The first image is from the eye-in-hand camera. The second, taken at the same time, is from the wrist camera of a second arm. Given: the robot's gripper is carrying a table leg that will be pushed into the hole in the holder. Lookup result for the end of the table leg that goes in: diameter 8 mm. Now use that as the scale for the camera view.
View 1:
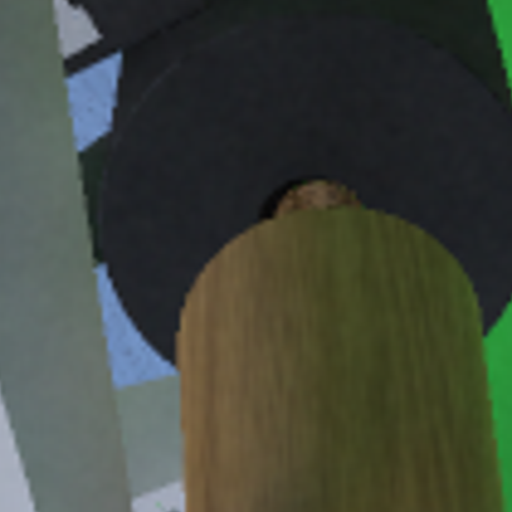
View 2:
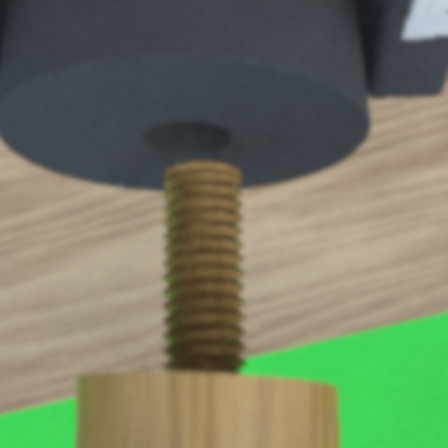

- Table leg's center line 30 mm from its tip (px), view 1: (336, 431)
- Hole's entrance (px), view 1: (309, 226)
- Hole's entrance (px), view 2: (187, 138)
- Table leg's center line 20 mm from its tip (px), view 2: (204, 395)
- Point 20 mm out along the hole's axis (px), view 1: (314, 354)
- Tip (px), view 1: (319, 222)
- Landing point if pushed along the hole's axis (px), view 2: (201, 143)

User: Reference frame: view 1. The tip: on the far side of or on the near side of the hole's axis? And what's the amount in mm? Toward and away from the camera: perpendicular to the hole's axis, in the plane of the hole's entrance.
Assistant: Near side, 2.0 mm

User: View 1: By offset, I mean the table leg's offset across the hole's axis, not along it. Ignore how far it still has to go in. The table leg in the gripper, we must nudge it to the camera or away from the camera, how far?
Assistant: Away from the camera, 2.0 mm.
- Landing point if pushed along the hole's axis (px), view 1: (318, 204)
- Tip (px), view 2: (202, 172)
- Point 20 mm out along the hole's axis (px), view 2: (189, 353)
